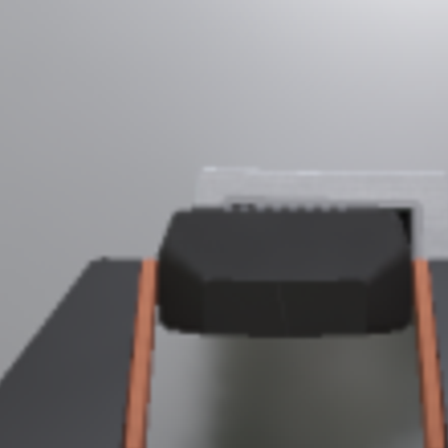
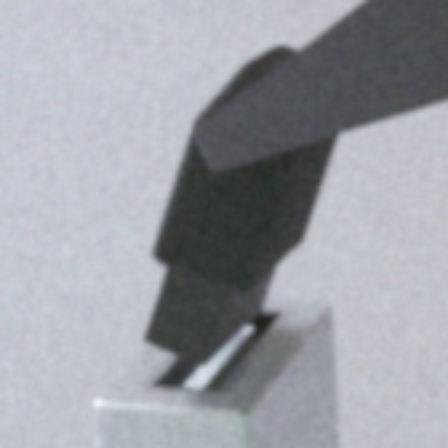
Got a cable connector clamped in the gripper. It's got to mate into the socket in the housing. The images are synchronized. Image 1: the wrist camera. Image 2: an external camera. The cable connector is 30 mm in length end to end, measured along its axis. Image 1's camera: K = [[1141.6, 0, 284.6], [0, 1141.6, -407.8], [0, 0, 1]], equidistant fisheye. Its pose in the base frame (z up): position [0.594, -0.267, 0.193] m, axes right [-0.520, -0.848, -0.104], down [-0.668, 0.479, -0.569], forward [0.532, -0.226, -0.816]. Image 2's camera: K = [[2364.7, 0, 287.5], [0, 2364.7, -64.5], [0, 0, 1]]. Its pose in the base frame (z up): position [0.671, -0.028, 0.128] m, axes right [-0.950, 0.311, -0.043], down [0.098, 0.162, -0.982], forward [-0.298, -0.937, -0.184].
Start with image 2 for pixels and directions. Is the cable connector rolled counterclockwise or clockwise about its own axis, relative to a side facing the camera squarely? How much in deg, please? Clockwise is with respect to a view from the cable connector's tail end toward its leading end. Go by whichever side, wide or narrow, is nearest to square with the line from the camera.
10 degrees clockwise
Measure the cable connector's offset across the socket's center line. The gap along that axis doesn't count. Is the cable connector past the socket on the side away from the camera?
No
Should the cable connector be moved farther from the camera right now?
Yes
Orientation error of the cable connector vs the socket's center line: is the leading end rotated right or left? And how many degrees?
20 degrees left
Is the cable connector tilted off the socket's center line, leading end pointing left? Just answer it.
Yes
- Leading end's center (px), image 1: (285, 230)
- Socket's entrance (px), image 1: (320, 233)
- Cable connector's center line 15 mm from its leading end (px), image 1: (285, 266)
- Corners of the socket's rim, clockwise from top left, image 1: (230, 203), (413, 208), (412, 261), (227, 256)
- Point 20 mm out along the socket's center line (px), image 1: (307, 226)
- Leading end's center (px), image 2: (204, 326)
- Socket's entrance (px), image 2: (219, 348)
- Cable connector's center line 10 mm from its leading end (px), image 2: (233, 239)
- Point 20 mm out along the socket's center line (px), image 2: (210, 169)
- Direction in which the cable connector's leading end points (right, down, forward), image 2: [-0.31, 0.94, 0.16]
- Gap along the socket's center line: 4.0 mm
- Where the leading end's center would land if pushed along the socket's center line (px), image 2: (206, 362)
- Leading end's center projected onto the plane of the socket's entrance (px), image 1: (288, 231)
